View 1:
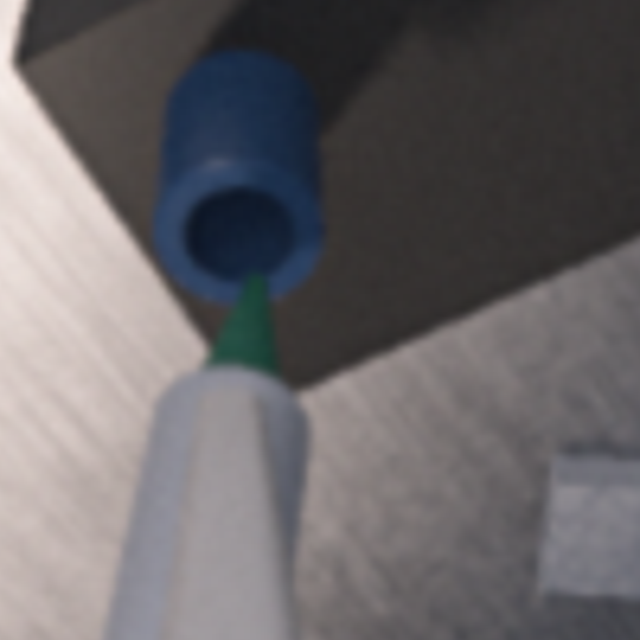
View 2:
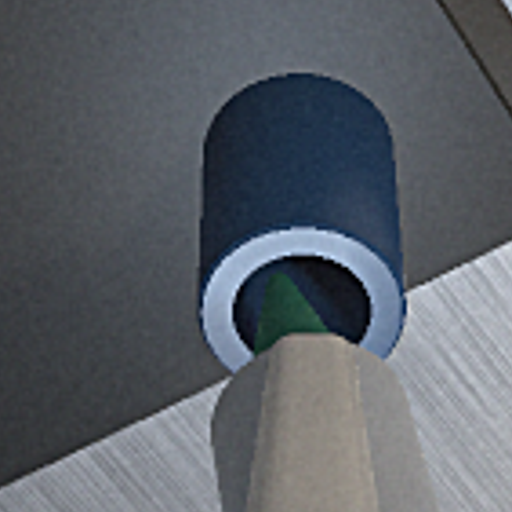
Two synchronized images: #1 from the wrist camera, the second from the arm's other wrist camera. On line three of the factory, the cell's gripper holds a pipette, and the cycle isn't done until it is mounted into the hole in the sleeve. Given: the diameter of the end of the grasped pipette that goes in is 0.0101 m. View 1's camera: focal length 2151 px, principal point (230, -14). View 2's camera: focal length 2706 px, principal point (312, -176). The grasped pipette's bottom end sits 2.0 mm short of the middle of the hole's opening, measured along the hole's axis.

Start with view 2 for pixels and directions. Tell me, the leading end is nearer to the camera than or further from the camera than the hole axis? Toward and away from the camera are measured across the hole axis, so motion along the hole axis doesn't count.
Nearer
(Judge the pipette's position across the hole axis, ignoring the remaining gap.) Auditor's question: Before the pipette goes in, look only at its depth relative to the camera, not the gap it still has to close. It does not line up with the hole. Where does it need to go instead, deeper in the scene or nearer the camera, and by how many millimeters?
Deeper in the scene, 4.3 mm
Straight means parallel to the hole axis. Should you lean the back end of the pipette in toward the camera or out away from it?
away
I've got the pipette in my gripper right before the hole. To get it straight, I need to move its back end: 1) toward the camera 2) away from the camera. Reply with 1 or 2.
2
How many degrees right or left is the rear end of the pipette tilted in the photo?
6° right.
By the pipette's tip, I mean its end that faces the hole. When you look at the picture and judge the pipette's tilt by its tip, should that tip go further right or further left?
The tip should go further right.
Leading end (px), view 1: (257, 282)
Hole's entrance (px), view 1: (239, 235)
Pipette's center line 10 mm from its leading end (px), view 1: (245, 350)
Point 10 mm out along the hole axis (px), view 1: (237, 292)
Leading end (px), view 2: (278, 283)
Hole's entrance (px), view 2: (302, 312)
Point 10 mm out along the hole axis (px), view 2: (303, 389)
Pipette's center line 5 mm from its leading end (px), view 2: (285, 316)
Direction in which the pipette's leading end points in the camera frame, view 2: [-0.12, -0.34, 0.93]
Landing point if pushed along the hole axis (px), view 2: (278, 269)
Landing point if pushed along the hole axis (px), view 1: (257, 271)
